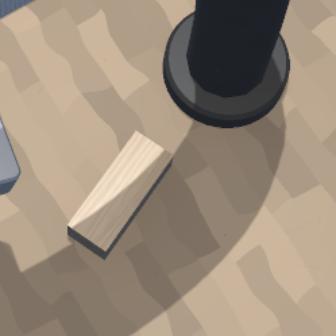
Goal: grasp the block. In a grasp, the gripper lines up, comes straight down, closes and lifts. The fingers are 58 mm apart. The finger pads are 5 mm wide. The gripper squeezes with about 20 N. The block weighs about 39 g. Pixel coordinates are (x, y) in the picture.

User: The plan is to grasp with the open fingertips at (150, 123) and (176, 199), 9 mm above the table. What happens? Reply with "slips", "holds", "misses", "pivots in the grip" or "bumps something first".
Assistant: slips
